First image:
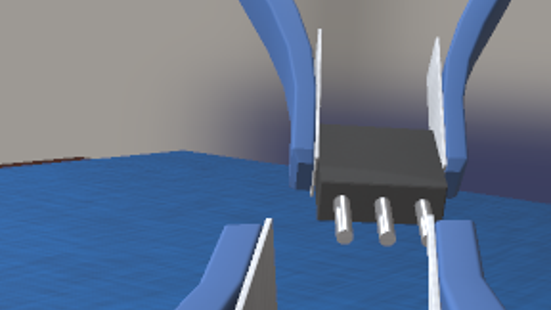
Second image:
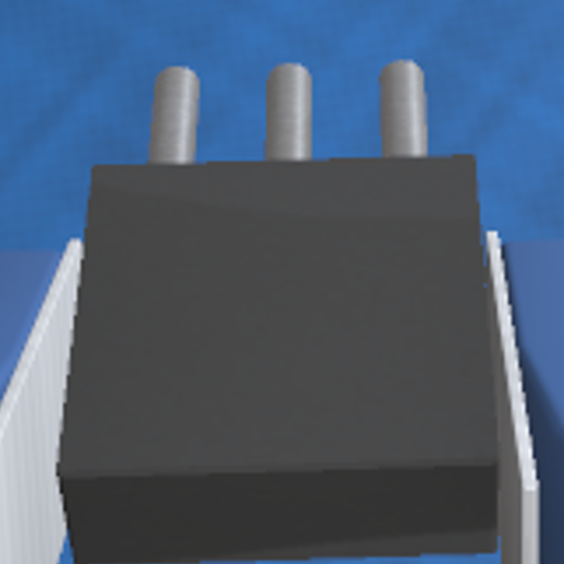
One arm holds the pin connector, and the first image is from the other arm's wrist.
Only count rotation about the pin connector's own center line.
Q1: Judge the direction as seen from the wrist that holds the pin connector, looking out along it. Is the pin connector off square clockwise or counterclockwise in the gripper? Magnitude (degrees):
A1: 0°
